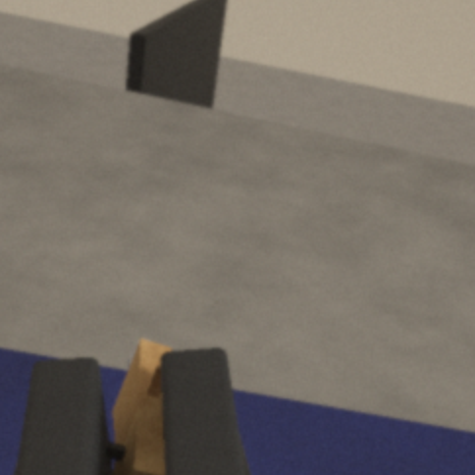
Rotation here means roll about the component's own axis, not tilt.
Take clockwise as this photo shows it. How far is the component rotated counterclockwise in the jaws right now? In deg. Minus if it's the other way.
-23
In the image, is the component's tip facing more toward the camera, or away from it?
Away
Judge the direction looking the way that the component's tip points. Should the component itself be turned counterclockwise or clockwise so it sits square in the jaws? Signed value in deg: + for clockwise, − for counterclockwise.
-23
